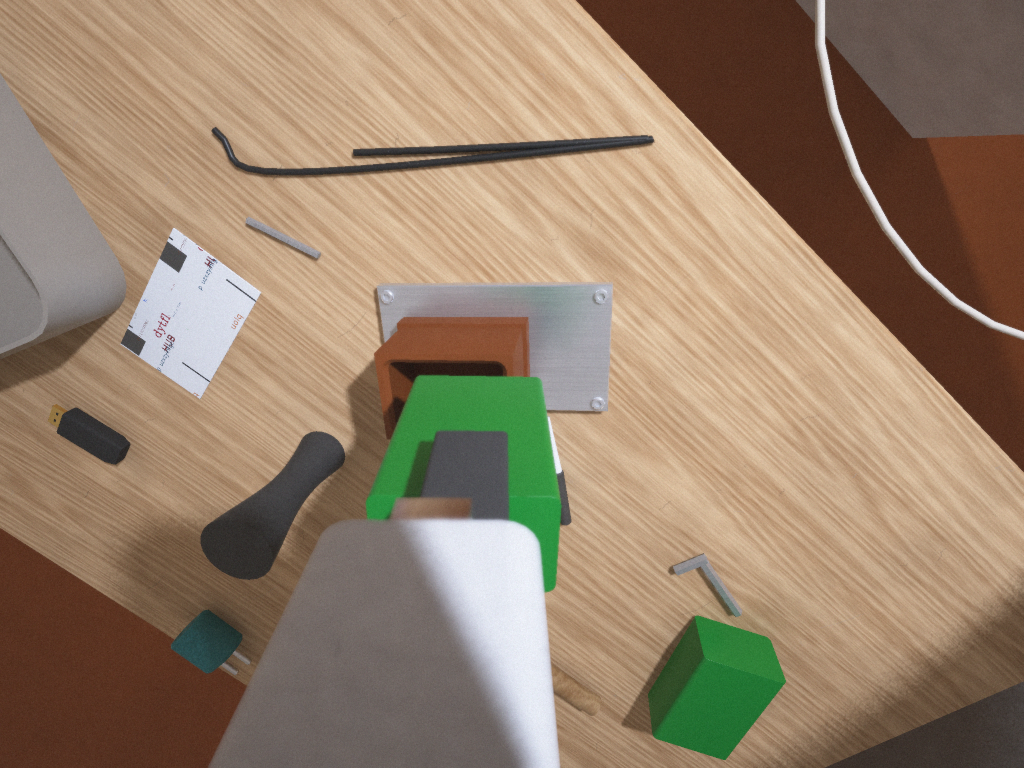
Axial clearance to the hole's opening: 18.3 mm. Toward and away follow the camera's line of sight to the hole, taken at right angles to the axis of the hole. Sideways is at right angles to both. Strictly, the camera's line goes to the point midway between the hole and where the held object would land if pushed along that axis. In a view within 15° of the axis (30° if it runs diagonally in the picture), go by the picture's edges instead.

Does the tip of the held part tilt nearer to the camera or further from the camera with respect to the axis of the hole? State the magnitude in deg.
4° further
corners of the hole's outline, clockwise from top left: x=385, y=363, x=501, y=365, x=505, y=434, x=395, y=430
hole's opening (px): x=446, y=399
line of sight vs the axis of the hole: 29°
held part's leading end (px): x=478, y=413
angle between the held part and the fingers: 0°
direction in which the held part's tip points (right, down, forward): [-0.01, -0.40, 0.92]
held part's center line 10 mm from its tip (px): x=477, y=424
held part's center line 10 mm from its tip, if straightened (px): x=474, y=424
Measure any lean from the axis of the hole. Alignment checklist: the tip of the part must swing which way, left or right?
right
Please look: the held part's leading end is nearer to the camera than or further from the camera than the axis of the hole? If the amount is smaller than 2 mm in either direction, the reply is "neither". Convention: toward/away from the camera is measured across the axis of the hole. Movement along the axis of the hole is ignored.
nearer
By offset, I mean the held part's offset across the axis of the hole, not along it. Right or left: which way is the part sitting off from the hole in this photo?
right
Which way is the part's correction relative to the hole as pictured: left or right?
Left
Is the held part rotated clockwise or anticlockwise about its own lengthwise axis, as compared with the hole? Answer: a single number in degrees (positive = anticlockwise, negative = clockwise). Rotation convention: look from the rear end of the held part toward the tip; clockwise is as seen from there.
-3
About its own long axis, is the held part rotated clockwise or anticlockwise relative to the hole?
clockwise
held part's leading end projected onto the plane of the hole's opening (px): x=486, y=394
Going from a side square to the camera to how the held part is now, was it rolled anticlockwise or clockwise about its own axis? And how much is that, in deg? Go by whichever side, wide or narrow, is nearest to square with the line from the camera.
6° anticlockwise
